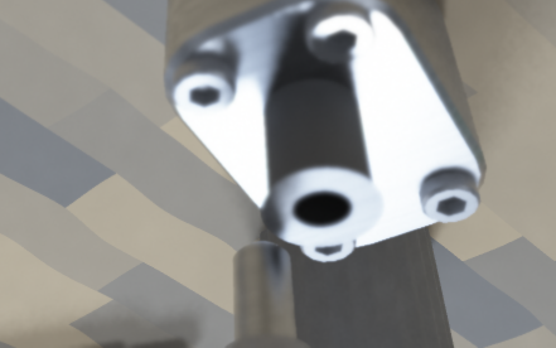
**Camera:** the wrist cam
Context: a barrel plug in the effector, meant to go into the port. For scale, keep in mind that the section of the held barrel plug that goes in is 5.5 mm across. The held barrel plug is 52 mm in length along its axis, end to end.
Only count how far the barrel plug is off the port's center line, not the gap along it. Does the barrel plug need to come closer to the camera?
Yes.

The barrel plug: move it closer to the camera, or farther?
Closer

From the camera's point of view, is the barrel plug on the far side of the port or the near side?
The far side

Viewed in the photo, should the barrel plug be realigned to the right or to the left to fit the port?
Right

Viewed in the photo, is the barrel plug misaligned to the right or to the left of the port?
Left

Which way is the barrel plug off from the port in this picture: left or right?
left
